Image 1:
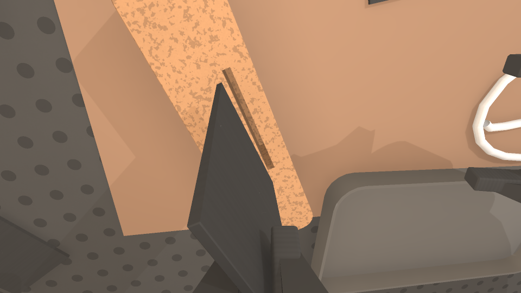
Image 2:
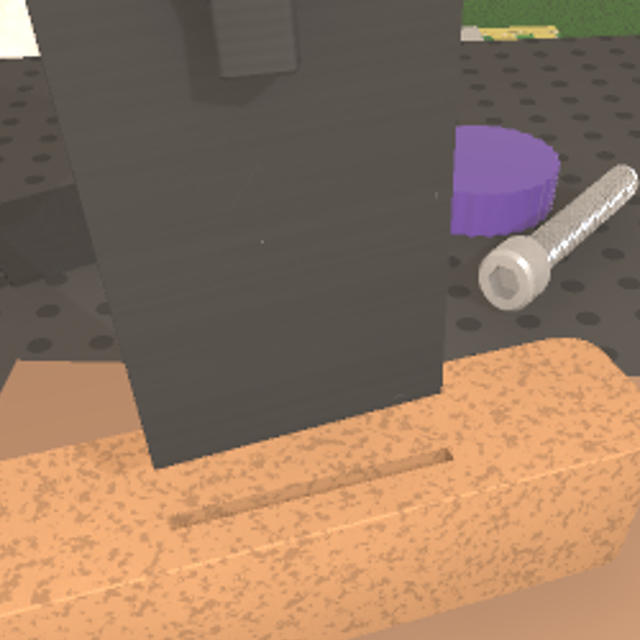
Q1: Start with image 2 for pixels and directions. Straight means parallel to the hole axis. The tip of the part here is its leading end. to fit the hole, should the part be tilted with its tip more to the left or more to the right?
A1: left

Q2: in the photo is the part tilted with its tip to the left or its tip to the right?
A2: right

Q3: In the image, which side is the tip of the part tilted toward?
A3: Right

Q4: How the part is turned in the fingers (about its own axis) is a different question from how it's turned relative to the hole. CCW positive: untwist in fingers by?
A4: -23°

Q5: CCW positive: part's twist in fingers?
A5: +23°

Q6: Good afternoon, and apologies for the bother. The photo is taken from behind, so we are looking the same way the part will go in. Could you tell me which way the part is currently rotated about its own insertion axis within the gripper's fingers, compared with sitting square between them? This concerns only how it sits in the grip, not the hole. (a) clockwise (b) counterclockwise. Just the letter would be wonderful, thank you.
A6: b

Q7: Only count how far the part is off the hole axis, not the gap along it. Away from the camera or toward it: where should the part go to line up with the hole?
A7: Toward it

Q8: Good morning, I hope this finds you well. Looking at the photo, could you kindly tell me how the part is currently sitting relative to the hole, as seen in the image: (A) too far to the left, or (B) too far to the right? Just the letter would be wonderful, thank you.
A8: A

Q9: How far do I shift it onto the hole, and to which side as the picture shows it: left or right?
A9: 1.9 mm to the right

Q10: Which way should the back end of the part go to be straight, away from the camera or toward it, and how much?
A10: Toward the camera, 4 degrees.

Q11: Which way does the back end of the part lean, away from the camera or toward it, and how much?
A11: Away from the camera, 4 degrees.

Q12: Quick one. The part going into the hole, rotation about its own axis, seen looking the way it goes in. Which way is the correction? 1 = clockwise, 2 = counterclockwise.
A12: 1

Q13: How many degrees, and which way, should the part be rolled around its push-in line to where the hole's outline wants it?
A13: 2° clockwise.
